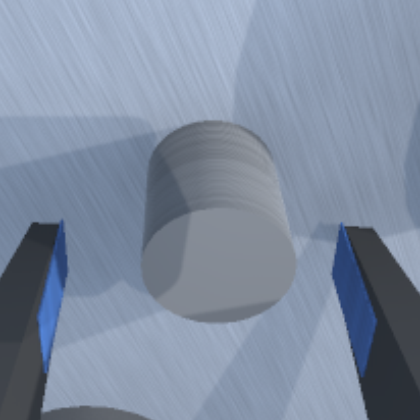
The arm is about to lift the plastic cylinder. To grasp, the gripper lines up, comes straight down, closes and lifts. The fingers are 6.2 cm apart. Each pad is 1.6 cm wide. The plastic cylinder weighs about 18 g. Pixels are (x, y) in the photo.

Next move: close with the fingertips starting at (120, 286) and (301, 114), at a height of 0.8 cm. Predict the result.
It's held firmly, and lifts cleanly.
